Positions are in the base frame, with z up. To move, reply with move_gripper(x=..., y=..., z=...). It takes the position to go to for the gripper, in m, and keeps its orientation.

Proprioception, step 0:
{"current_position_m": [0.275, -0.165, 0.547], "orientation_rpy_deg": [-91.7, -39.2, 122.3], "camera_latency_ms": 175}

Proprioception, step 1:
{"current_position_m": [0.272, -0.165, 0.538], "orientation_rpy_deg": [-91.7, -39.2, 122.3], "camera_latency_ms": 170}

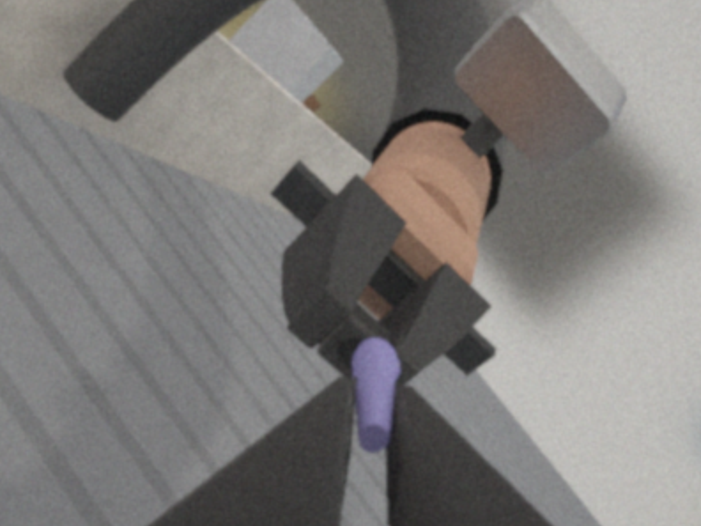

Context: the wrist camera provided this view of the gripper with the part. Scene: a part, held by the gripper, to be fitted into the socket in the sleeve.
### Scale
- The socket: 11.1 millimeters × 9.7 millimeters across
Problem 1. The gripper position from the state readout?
[0.272, -0.165, 0.538]
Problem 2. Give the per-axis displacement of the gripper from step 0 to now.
[-0.003, 0.000, -0.009]
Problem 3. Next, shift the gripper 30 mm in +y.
move_gripper(x=0.272, y=-0.135, z=0.538)
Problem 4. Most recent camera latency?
170 ms
